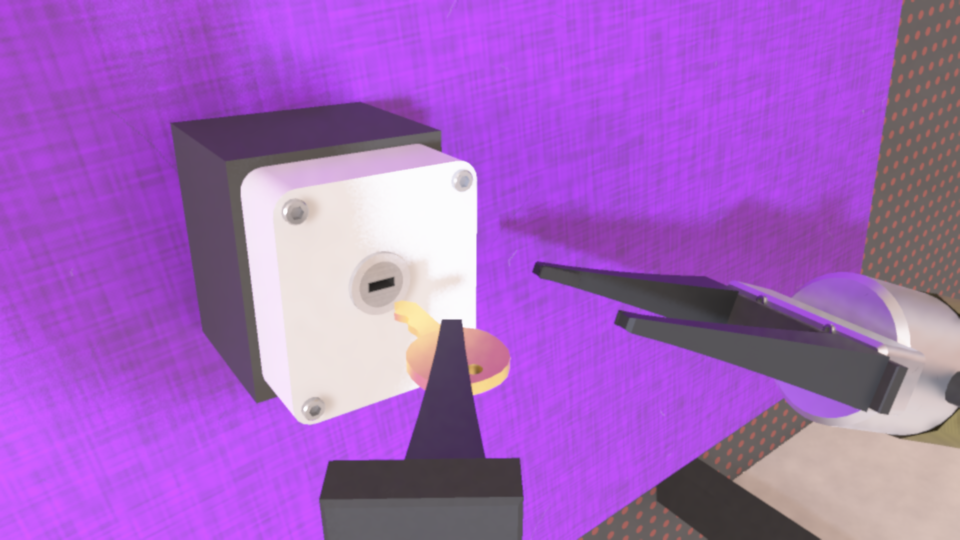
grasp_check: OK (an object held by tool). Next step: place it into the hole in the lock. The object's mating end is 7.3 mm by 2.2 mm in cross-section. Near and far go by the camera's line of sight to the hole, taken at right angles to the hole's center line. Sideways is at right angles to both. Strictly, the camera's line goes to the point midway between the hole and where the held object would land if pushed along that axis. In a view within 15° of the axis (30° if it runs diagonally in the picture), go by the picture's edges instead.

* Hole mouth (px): (381, 284)
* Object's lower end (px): (398, 305)
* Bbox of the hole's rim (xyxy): [368, 276, 394, 292]
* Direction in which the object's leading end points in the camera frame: [-0.54, -0.39, 0.74]
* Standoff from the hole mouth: 0.0094 m
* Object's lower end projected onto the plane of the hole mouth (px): (381, 292)
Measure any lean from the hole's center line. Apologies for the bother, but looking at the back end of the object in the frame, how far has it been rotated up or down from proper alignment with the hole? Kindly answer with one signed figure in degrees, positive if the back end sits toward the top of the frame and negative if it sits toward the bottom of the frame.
-4°
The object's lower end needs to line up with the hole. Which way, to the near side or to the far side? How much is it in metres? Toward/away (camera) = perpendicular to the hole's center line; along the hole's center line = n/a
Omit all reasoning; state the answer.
0.0015 m to the near side
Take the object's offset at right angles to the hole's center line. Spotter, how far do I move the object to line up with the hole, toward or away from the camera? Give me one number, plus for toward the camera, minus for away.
+1.5 mm
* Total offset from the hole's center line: 0.0023 m
